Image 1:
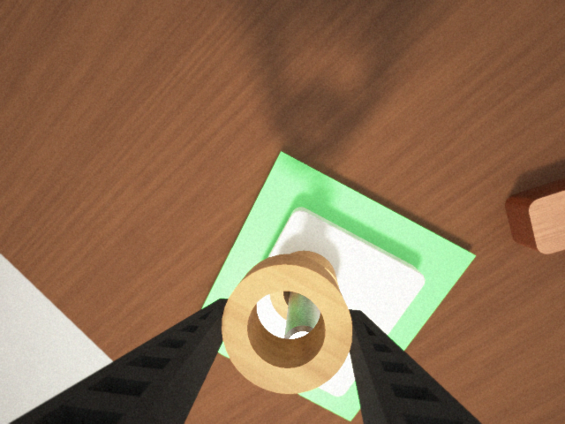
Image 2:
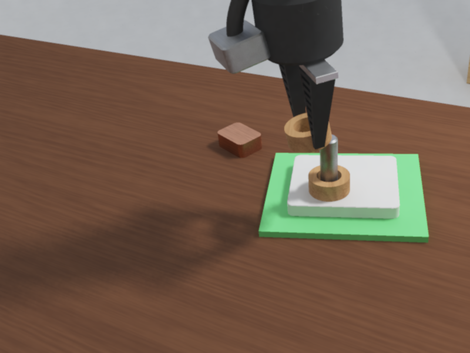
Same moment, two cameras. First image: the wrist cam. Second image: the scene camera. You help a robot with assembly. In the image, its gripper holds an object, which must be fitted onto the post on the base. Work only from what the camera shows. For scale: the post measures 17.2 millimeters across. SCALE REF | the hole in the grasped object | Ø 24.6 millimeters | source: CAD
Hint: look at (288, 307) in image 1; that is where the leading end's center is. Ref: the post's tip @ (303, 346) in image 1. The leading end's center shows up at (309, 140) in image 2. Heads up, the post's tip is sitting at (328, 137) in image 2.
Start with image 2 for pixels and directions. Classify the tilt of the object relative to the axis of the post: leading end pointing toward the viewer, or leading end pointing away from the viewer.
Away
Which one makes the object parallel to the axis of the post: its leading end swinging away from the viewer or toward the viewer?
Toward
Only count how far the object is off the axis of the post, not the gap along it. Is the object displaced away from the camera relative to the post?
No
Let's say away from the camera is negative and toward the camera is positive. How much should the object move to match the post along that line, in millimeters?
-14.2 mm
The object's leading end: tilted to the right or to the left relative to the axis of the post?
Right
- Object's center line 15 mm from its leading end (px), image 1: (286, 325)
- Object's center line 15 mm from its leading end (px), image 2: (306, 126)
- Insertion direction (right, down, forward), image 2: [0.09, 0.83, 0.55]
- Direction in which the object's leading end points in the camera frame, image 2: [0.26, 0.79, 0.56]
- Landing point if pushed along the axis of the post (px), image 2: (310, 146)
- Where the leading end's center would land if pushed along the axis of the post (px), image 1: (289, 298)
